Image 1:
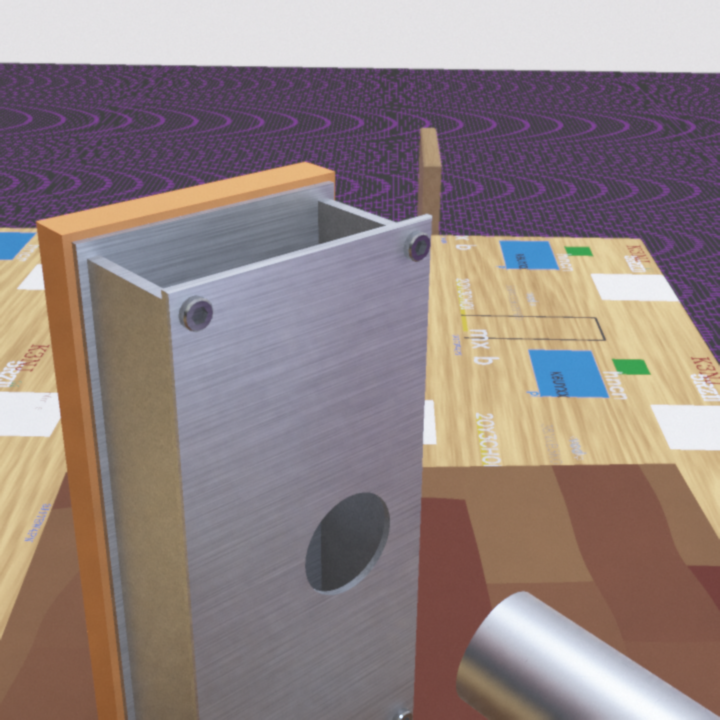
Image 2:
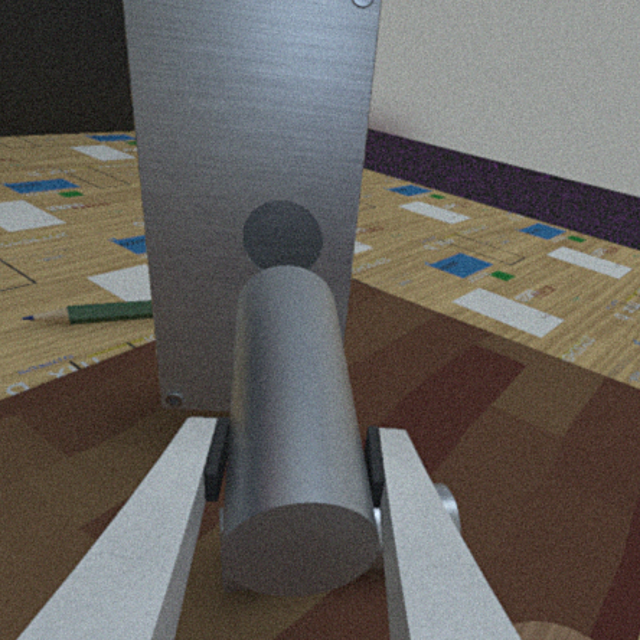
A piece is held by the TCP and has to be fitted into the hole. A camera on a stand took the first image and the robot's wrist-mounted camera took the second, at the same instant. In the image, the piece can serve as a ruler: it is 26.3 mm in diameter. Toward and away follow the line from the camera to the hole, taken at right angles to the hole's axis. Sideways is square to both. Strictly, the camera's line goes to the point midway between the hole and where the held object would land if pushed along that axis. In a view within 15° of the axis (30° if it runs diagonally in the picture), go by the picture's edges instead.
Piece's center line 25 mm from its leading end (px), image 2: (290, 364)
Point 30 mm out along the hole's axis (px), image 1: (439, 605)
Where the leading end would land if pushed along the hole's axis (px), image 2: (291, 253)
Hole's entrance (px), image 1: (348, 544)

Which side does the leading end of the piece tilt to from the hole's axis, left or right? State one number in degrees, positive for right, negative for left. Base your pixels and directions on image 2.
-5
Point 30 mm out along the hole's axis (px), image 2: (278, 274)
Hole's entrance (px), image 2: (282, 240)
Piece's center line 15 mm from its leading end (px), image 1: (554, 686)

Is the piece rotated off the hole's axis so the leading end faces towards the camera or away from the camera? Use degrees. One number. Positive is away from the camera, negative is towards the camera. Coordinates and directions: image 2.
-6

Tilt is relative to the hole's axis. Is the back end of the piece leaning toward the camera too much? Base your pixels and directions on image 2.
No

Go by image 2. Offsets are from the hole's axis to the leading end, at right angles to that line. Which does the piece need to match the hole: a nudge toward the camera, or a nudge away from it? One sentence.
It needs a nudge toward the camera.

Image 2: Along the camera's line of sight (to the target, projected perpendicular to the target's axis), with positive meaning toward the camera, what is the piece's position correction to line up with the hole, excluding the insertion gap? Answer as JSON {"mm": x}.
{"mm": 3.9}
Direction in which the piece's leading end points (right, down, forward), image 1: [-0.71, -0.39, 0.58]
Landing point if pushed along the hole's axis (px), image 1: (358, 553)
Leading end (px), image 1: (496, 646)
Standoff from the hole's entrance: 43.9 mm
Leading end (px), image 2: (287, 309)

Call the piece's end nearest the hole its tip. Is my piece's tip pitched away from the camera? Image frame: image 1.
No.

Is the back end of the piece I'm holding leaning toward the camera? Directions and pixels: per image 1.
No.

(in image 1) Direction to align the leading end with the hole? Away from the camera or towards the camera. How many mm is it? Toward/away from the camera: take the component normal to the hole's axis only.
5.2 mm towards

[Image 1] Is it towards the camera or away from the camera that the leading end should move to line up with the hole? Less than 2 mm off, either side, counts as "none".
Towards
